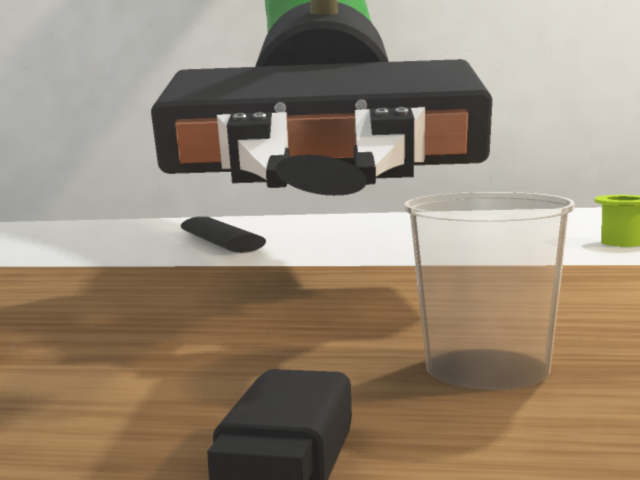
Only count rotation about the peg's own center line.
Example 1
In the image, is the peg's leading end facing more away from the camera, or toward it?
toward

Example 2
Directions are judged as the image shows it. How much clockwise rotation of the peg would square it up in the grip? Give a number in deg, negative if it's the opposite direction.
-11

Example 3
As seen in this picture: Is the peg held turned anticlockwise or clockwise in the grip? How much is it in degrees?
11° clockwise
